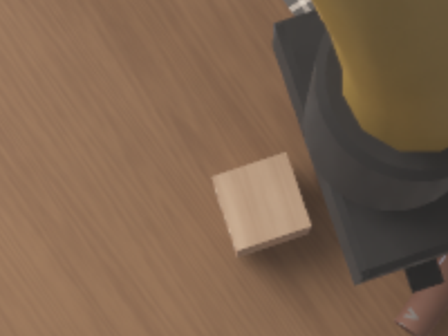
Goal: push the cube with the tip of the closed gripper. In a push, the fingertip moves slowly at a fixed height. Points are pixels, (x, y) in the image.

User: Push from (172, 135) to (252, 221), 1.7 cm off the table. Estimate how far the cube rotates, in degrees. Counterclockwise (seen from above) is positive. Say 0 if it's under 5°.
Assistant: 33
